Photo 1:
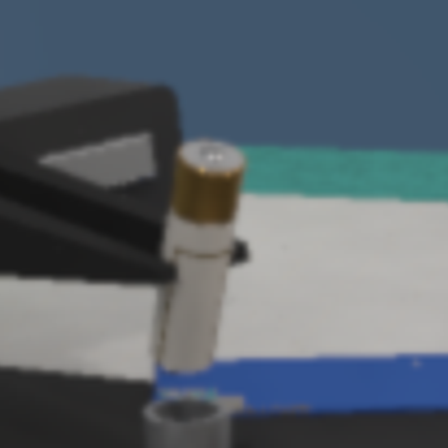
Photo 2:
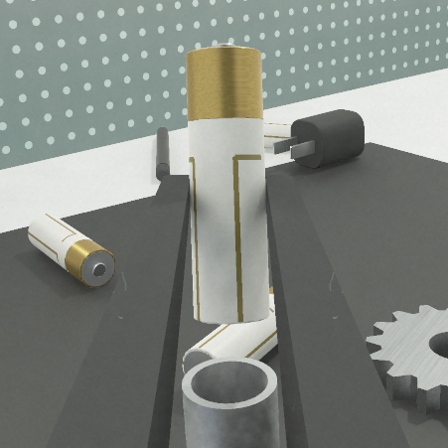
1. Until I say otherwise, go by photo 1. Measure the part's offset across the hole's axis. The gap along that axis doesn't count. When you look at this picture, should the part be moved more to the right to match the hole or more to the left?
right
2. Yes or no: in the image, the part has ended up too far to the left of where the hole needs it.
Yes
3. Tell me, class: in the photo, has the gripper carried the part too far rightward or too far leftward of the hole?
It has carried it too far leftward.
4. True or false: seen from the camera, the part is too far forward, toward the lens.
True
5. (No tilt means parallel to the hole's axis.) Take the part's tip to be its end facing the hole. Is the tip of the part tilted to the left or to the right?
The tip is tilted to the left.
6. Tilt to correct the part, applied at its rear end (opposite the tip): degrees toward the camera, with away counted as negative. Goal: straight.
-15°
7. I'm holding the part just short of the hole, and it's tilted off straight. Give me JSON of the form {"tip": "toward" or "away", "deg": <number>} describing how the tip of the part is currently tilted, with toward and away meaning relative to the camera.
{"tip": "away", "deg": 15}
